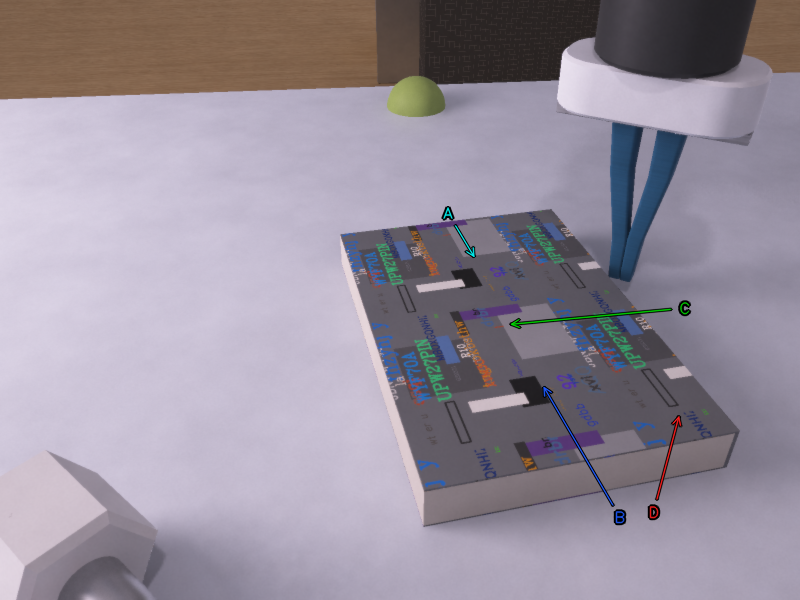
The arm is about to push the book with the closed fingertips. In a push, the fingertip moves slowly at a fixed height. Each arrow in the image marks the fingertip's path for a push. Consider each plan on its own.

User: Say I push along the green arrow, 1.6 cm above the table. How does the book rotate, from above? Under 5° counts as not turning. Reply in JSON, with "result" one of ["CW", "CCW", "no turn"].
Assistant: {"result": "no turn"}

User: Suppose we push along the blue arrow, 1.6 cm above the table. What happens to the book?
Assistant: It slides along with almost no turn.

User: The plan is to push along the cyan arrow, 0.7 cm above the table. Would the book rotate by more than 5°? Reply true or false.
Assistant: false
